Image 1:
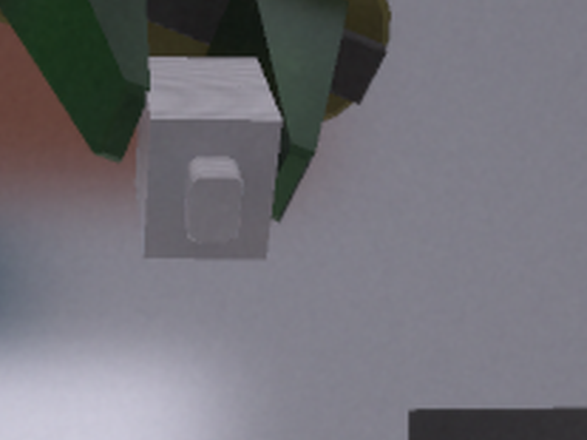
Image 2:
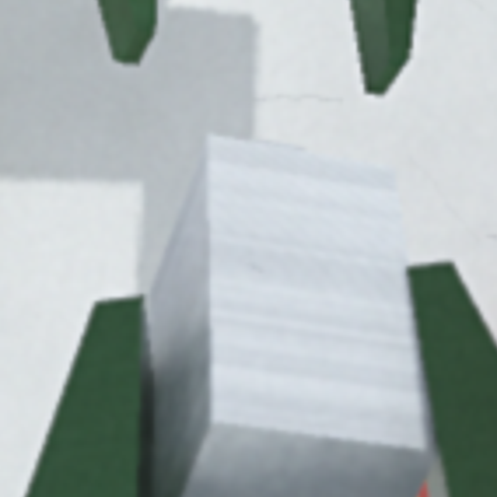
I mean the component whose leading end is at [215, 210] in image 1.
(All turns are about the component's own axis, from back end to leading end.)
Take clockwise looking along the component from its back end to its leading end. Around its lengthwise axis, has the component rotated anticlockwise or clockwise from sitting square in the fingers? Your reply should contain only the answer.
Clockwise
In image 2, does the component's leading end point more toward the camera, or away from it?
Away
